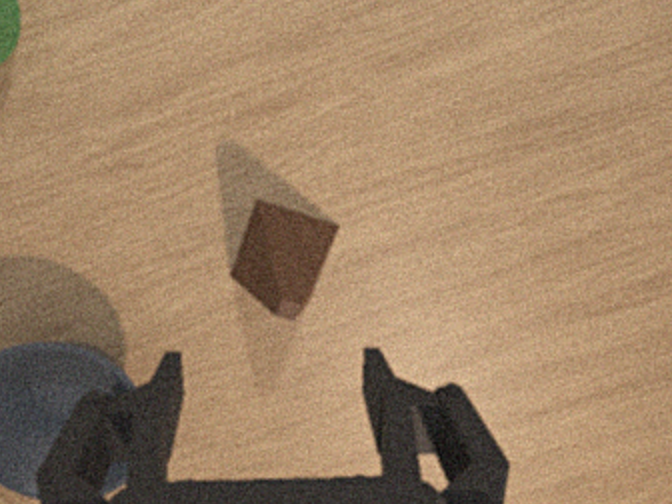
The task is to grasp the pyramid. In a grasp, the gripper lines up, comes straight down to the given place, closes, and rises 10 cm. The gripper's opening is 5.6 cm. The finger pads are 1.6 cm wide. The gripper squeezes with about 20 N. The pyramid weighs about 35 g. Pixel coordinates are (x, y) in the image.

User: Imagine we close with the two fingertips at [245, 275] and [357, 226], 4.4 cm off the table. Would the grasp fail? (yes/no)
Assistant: yes
